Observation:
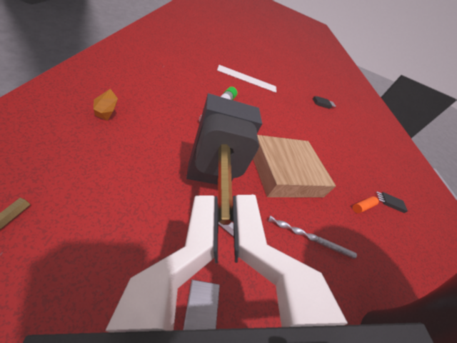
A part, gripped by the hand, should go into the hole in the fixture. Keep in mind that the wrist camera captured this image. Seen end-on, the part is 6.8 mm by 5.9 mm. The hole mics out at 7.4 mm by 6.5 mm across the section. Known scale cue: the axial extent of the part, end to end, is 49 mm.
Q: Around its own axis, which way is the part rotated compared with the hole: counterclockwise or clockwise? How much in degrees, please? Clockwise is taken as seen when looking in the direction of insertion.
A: Can't tell exactly from this view: probably between 14° counterclockwise and 43° counterclockwise. I'd look again from closer, or from another side.
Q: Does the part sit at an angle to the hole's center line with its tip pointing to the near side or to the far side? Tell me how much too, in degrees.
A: 0°
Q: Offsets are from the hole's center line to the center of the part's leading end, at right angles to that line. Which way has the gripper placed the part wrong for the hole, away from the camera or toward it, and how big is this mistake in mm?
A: Toward the camera, 4 mm.
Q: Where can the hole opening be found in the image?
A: (227, 152)
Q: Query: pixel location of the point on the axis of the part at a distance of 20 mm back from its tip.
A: (224, 172)
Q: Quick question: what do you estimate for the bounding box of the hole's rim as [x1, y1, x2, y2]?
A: [222, 147, 233, 156]
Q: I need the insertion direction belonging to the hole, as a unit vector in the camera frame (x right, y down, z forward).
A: [-0.03, -0.74, 0.67]
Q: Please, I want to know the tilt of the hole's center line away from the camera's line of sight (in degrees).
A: 43
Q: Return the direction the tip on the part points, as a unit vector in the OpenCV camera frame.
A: [-0.03, -0.74, 0.67]
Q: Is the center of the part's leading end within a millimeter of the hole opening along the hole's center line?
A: yes
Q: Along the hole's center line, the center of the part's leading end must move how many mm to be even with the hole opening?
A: 0 mm
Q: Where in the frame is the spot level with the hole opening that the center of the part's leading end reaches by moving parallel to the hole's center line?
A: (224, 147)
